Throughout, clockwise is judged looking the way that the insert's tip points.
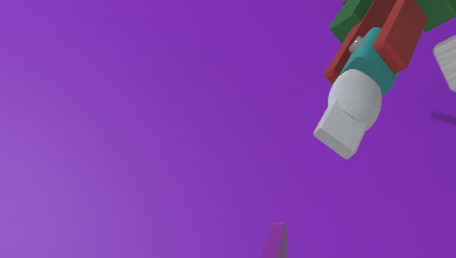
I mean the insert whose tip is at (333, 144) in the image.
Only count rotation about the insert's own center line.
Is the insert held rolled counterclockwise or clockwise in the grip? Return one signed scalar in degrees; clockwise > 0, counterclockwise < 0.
16
